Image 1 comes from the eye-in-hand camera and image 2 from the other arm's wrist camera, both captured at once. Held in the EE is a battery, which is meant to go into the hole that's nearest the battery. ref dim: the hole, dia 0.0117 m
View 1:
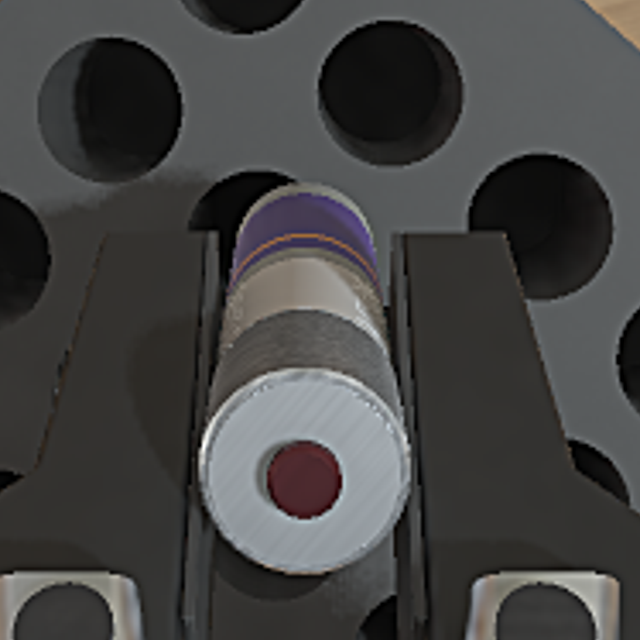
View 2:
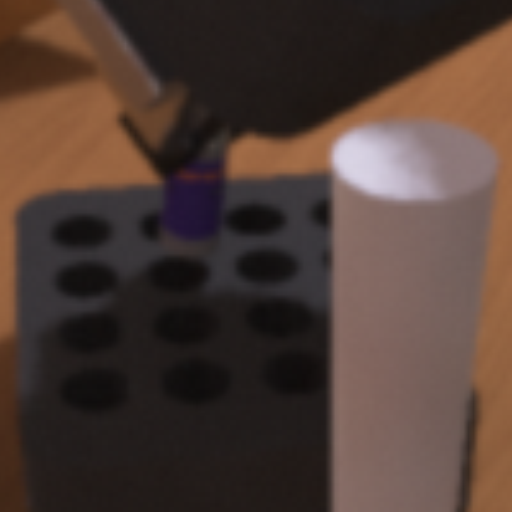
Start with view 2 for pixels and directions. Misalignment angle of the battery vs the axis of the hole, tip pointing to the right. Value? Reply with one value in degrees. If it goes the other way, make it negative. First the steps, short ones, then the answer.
Tip at (190, 241)
10 mm back along its center line: (194, 194)
If it were straight, that would be at (189, 192)
The difference has a component of 5.2 px to the right
At about 5.83 px/mm, that's 5.2 / 5.83 = 0.9 mm
Its tail end leans asin(0.9 / 10) = 5° that way, so its tip points to the left
Answer: -5
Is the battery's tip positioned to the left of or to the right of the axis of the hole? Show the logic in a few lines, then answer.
Tip at (190, 241), hole at (177, 272)
Gap along the axis ≈ 4.6 mm
Pushed straight in, it lands at (191, 263)
Its miss has a component of 14.0 px to the right
Scale that way ≈ 5.68 px/mm
Offset = 14.0 / 5.68 = 2.5 mm
Answer: right
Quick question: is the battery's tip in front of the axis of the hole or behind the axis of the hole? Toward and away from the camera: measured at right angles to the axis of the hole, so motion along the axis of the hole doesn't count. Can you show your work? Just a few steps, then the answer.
Tip at (190, 241), hole at (177, 272)
Gap along the axis ≈ 4.6 mm
Pushed straight in, it lands at (191, 263)
Its miss has a component of 8.8 px away from the viewer
Scale that way ≈ 3.1 px/mm
Offset = 8.8 / 3.1 = 2.8 mm
Answer: behind
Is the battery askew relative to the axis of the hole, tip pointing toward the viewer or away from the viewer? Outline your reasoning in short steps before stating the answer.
If it were straight, the battery would be seen about 58° from end-on
It's seen about 54° from end-on
Its tail end leans 58 - 54 = 4° toward the viewer, so its tip points away from the viewer
Answer: away
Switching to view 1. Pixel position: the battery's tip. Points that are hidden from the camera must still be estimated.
(304, 249)
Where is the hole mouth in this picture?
(258, 243)
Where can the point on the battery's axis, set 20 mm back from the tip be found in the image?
(304, 327)
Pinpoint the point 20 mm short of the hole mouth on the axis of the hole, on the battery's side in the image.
(245, 284)
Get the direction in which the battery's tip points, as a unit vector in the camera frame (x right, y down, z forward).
[0.00, -0.10, 1.00]
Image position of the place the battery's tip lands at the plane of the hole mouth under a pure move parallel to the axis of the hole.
(305, 241)
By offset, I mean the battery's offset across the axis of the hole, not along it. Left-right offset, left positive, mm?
-3.8 mm
